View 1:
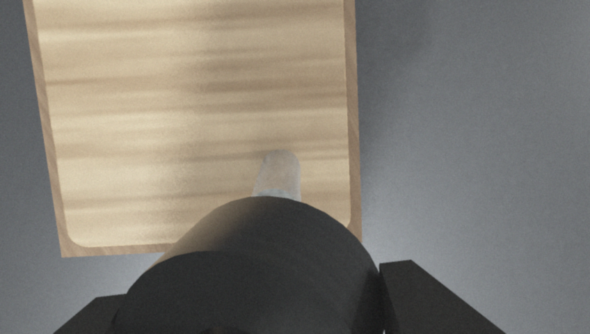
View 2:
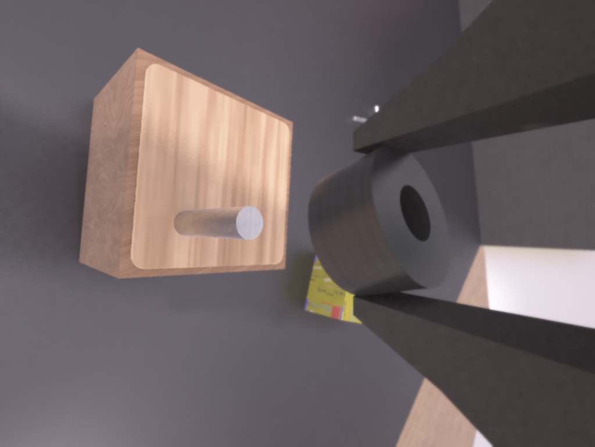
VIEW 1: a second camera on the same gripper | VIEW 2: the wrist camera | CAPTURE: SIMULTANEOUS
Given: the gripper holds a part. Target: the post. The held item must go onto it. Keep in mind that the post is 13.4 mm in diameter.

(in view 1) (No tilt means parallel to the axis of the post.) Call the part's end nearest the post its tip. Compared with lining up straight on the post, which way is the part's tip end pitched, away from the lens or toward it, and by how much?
Toward the lens, 8.0°
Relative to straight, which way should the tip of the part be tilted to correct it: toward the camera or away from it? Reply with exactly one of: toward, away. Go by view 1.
away
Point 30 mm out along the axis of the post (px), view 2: (307, 222)
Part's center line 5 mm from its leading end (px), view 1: (267, 313)
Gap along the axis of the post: 46.8 mm
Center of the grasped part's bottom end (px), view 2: (352, 232)
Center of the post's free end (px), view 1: (273, 214)
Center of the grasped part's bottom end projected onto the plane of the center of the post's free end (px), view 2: (250, 229)
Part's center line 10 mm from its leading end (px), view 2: (382, 223)
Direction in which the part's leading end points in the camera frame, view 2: [-0.66, 0.27, 0.70]
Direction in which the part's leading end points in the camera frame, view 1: [0.26, -0.30, 0.92]
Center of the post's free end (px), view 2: (250, 223)
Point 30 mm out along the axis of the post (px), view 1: (266, 260)
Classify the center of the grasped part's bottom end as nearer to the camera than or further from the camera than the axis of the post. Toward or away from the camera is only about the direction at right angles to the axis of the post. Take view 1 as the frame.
Nearer
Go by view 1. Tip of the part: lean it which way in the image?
Left
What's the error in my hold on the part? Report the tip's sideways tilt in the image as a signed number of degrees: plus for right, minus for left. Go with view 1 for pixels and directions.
14.0°
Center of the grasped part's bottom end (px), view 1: (277, 297)
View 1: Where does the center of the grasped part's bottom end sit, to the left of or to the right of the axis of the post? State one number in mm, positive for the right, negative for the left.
2.6
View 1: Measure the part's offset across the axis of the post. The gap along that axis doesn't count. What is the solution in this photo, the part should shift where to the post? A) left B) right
A
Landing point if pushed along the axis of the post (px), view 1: (284, 213)
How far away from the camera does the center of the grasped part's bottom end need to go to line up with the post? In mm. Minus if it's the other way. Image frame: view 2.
-0.2
